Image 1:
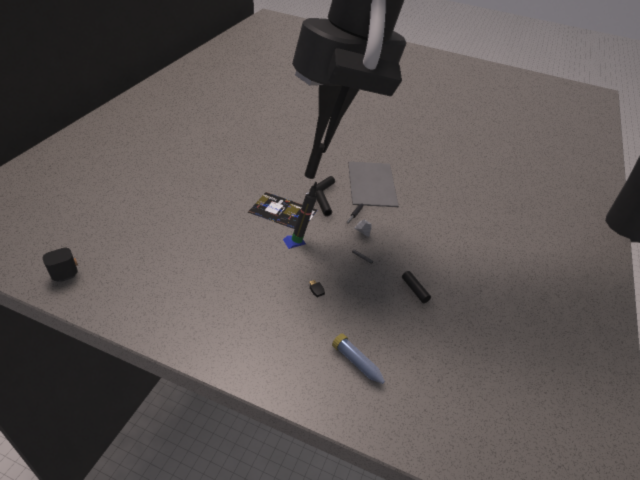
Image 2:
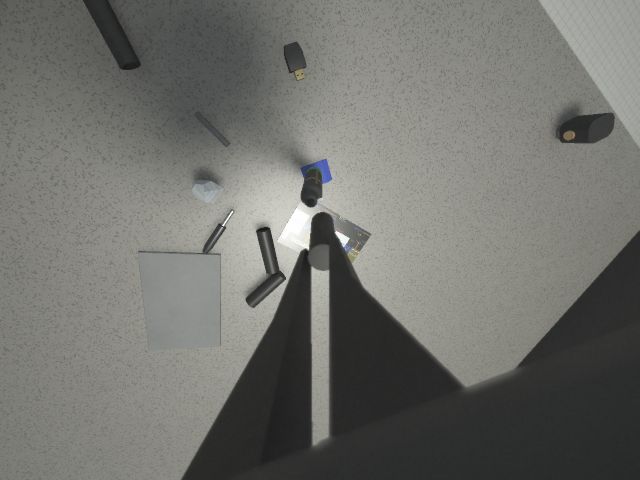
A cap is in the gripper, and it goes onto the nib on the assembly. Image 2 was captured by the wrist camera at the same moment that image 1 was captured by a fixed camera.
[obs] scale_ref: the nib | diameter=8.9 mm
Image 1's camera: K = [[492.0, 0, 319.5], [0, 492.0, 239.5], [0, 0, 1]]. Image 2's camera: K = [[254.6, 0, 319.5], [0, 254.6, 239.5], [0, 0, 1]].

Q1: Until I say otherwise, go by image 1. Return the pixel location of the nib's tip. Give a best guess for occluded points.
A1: (316, 182)

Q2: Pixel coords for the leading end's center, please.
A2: (309, 176)

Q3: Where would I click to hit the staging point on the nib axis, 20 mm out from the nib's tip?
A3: (320, 168)

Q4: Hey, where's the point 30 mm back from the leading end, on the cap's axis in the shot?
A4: (316, 155)

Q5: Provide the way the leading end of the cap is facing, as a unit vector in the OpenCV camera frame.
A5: [-0.28, 0.76, 0.58]

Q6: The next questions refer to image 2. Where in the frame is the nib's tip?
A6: (310, 205)

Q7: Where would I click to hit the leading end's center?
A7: (322, 222)

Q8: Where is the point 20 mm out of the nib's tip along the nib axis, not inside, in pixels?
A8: (309, 216)

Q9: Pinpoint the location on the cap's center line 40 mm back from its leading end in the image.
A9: (323, 253)

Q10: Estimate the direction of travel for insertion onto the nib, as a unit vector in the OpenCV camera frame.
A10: [0.00, -0.42, 0.91]

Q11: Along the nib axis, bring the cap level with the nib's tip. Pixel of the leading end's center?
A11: (322, 221)

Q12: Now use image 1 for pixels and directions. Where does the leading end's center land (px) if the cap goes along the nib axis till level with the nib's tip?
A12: (309, 176)

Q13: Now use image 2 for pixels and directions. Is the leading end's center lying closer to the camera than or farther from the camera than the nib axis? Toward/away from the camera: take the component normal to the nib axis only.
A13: Farther

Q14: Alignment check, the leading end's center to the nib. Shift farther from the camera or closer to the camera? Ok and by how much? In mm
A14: Closer, 10.1 mm

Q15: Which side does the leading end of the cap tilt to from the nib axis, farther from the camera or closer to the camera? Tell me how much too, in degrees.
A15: 0°

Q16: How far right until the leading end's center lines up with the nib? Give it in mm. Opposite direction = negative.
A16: -7.6

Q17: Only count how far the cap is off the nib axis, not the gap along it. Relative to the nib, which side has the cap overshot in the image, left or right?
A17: Right
